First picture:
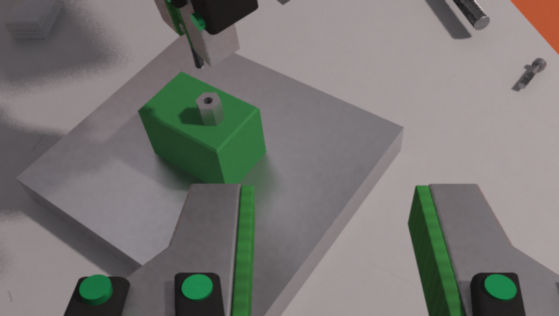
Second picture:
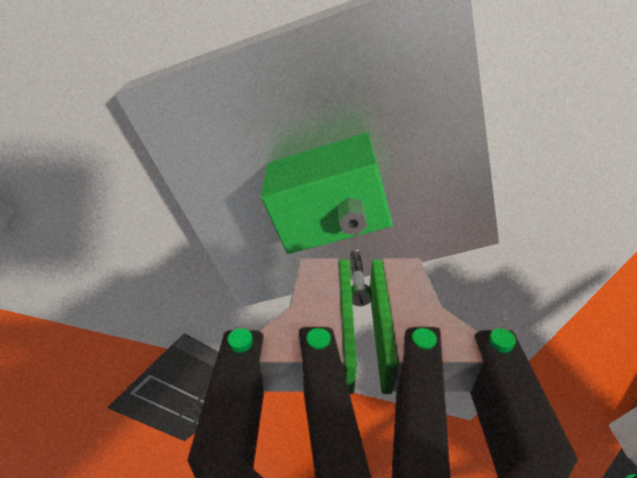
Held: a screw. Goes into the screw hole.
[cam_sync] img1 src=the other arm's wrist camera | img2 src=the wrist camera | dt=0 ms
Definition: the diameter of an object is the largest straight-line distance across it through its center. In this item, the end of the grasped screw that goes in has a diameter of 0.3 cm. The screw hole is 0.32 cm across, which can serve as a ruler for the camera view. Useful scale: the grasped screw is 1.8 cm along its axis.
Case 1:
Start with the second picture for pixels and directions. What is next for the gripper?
It's lined up and straight, so guide it straight in.
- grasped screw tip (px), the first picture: [199, 65]
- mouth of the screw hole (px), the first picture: [208, 100]
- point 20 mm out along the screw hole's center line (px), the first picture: [196, 56]
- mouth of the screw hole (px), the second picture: [353, 224]
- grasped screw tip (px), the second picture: [355, 253]
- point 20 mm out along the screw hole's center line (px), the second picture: [358, 265]
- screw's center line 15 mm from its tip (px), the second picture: [359, 290]
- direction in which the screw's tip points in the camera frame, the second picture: [0.00, -0.58, 0.82]
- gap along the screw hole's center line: 15.4 mm
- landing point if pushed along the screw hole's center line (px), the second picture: [351, 222]
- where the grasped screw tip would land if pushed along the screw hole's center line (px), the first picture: [208, 99]
